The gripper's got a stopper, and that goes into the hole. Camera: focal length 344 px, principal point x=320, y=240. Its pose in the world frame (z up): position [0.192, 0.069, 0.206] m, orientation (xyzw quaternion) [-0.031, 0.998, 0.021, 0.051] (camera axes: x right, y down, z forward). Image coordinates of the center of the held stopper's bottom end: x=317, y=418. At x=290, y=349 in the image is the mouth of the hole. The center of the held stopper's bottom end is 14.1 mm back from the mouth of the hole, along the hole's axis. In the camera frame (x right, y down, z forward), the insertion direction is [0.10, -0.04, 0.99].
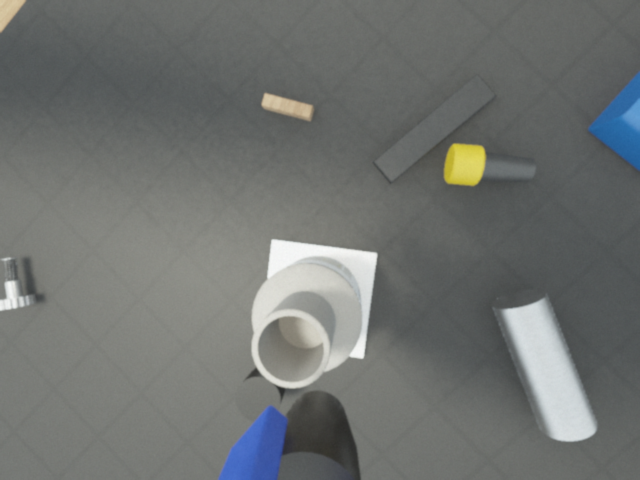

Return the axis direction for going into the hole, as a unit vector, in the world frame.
[0.00, 0.00, -1.00]

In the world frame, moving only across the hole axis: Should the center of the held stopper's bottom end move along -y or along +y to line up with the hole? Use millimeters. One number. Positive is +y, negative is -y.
-15.1

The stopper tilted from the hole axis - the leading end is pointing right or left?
Left

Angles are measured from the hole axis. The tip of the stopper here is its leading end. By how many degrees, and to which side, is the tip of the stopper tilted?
2° to the left

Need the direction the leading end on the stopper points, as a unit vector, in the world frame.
[0.03, 0.00, -1.00]

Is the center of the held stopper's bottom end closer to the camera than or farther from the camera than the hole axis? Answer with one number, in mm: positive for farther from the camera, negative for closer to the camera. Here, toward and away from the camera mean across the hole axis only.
11.4

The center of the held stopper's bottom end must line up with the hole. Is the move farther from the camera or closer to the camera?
Closer

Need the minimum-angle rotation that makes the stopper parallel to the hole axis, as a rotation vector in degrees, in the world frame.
[0, 2, 0]
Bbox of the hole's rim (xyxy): [257, 315, 324, 382]
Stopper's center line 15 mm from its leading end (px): x=313, y=450
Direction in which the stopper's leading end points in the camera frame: [0.07, -0.04, 1.00]
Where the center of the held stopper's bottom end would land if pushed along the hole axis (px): x=322, y=395
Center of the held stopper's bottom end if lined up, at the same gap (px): x=281, y=365
